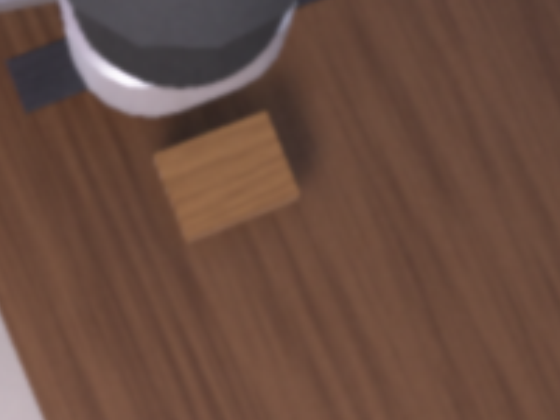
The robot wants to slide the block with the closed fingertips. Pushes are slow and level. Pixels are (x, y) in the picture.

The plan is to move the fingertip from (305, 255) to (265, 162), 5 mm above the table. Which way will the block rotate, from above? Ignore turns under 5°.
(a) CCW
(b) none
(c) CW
a
